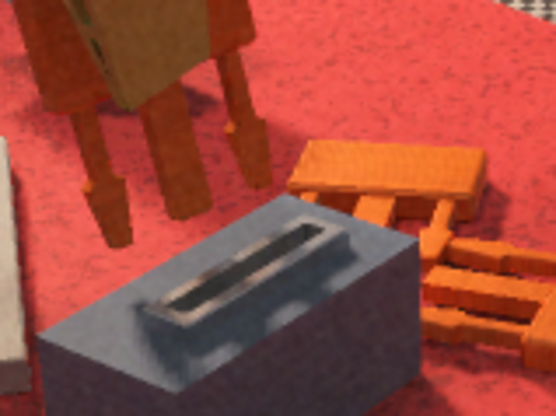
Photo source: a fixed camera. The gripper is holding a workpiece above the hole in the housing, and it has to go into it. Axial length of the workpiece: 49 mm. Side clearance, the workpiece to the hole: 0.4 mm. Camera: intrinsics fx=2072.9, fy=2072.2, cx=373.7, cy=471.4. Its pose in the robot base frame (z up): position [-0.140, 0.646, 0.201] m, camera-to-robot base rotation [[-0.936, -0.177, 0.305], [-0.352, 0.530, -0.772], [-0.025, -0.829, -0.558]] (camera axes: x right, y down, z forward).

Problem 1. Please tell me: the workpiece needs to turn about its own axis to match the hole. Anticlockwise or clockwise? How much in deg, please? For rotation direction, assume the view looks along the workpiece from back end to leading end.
16° anticlockwise
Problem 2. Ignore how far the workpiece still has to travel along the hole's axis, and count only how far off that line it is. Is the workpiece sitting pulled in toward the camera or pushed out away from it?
Pushed out away from the camera, 12.6 mm.
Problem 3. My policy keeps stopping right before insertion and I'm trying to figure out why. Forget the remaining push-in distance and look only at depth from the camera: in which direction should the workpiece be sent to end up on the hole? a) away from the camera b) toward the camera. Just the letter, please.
b
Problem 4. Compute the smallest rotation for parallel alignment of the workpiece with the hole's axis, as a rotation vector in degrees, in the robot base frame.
[-3, -13, 0]
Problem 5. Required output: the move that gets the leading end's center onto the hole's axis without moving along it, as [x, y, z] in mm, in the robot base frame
[-13.7, 7.3, 0.0]
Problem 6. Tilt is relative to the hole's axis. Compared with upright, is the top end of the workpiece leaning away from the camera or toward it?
away
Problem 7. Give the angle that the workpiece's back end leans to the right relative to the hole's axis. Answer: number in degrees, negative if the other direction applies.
-10
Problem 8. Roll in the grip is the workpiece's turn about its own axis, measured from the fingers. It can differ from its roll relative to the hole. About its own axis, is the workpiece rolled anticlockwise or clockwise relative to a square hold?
clockwise
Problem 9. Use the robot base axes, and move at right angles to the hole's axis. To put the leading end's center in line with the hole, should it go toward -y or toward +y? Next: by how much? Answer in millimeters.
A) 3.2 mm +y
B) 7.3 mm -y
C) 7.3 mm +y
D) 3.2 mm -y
C
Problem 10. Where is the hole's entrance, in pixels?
(247, 266)
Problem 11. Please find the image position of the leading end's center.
(191, 214)
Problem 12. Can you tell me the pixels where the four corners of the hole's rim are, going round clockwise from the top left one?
(163, 306), (305, 222), (327, 229), (185, 314)
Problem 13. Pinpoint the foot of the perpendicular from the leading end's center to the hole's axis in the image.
(246, 244)
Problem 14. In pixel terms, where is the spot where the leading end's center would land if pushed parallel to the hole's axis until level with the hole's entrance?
(193, 236)
